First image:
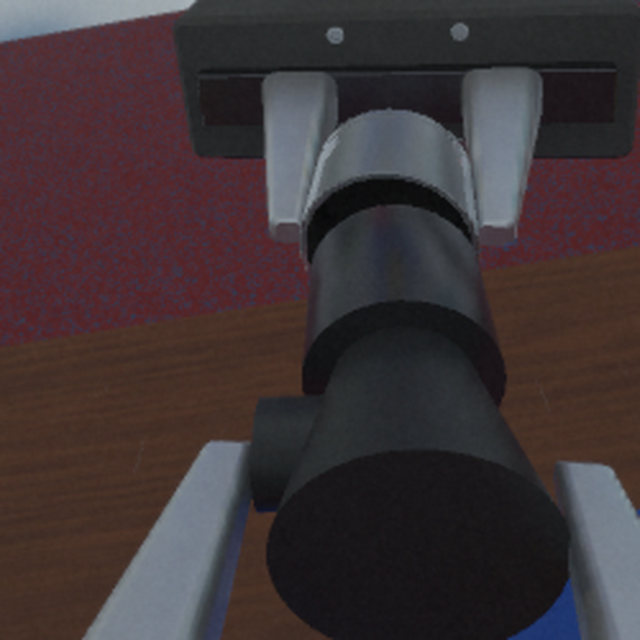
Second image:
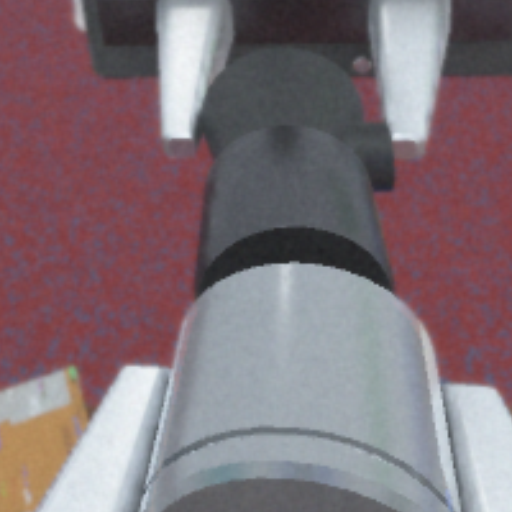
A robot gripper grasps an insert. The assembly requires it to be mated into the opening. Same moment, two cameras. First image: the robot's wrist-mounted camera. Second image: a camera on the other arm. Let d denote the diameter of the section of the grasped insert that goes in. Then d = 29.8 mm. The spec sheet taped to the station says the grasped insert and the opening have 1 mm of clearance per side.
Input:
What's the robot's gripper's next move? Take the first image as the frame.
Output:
Tilt the insert's back end 5° left, pivoting on its leading end. Move the insert 1.4 mm left and 1.5 mm away from the camera. Then slide it straight in.
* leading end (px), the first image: (394, 272)
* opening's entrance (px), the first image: (387, 250)
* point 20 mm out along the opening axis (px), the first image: (381, 329)
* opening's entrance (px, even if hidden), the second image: (304, 359)
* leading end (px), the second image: (294, 304)
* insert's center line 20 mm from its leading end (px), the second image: (288, 210)
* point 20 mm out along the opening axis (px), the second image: (307, 250)
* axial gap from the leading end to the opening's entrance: 7.9 mm
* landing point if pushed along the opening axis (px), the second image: (292, 351)
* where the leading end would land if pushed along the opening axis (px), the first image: (395, 244)
